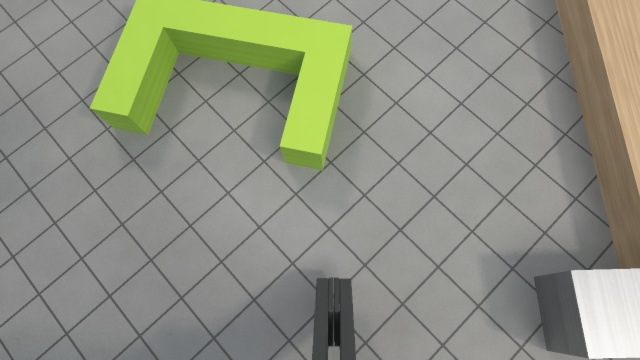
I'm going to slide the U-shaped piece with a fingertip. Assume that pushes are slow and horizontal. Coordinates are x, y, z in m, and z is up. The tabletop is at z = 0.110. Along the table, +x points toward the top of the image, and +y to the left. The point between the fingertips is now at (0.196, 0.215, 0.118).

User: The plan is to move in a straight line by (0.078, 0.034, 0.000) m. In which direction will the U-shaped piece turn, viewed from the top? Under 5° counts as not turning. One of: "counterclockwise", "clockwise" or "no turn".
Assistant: no turn
